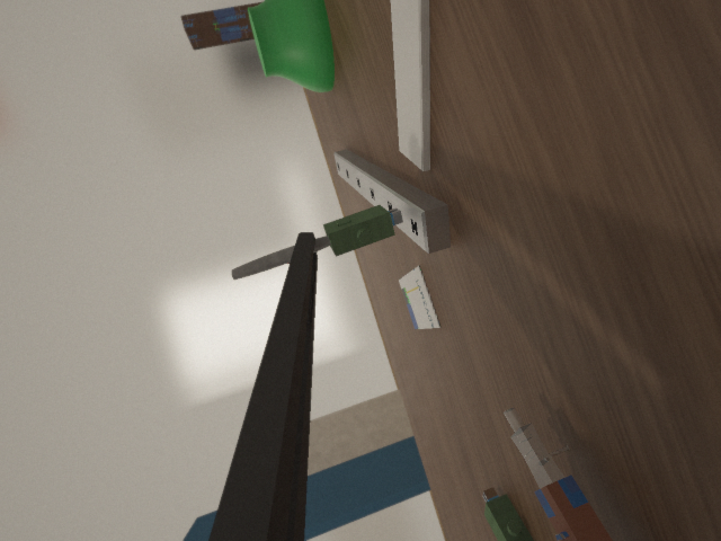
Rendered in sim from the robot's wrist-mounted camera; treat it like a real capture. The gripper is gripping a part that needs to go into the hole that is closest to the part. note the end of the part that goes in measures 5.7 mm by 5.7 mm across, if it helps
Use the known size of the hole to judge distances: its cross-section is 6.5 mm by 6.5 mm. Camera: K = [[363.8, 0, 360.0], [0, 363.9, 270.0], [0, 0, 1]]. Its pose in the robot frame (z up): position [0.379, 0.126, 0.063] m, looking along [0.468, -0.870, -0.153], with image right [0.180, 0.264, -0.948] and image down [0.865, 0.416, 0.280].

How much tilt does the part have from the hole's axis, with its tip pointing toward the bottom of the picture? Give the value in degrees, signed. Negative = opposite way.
-4
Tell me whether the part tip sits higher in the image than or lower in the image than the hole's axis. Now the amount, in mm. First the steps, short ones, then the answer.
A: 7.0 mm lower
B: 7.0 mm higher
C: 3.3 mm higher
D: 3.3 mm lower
Tip at (400, 214), hole at (414, 227)
Gap along the axis ≈ 2.3 mm
Pushed straight in, it lands at (404, 213)
Its miss has a component of 15.9 px toward the top of the picture
Scale that way ≈ 2.26 px/mm
Offset = 15.9 / 2.26 = 7.0 mm
So: B
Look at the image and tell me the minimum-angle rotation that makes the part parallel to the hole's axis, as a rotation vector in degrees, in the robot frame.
[0, -5, 0]
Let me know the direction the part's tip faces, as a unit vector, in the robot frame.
[-0.08, 0.00, -1.00]
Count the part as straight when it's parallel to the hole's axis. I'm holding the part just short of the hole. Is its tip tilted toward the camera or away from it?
Toward the camera.
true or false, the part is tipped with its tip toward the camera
true
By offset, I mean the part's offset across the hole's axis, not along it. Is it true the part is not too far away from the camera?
No
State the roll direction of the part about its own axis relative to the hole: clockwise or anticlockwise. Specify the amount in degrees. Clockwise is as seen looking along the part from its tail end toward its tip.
Hard to tell from this view: probably between 19 degrees clockwise and 24 degrees anticlockwise. A closer look or another angle would help.
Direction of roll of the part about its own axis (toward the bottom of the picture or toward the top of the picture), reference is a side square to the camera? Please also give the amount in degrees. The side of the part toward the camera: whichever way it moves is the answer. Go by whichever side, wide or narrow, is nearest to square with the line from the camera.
Unclear from this view: probably between 9 degrees up and 33 degrees down. I'd look again from closer, or from another side.
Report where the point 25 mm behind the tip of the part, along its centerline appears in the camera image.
(348, 233)
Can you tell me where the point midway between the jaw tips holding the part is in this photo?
(308, 243)
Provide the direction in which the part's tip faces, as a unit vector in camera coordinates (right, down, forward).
[0.93, -0.35, 0.11]
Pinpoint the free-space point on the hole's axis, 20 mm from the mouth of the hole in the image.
(371, 239)
